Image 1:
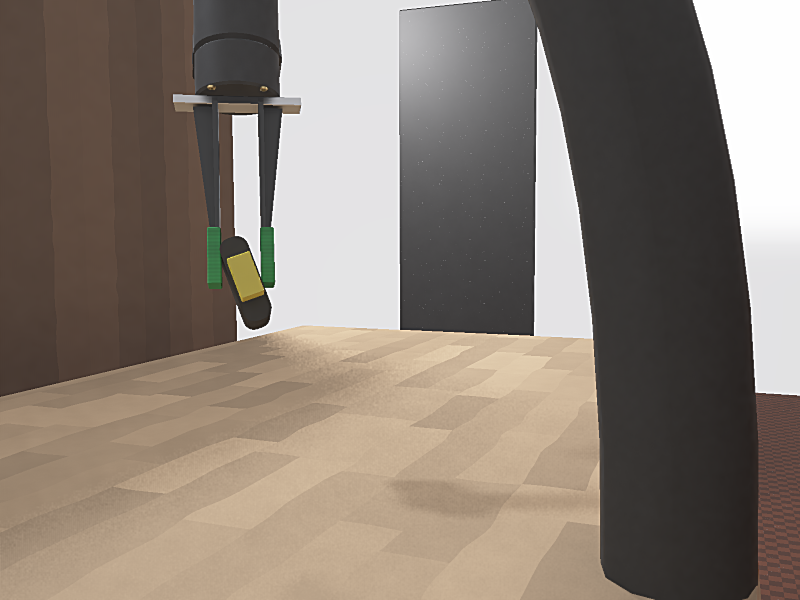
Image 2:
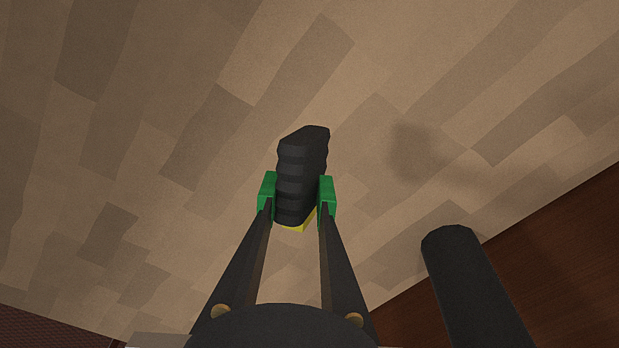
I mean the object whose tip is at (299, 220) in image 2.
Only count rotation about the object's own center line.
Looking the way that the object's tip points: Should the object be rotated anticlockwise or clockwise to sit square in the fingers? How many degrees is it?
Anticlockwise, 19°
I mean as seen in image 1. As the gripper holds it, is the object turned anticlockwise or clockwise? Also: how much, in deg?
Anticlockwise, 19°
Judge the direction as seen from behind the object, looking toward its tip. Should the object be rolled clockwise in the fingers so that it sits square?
No
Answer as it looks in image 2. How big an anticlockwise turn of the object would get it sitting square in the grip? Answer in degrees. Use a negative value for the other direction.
19
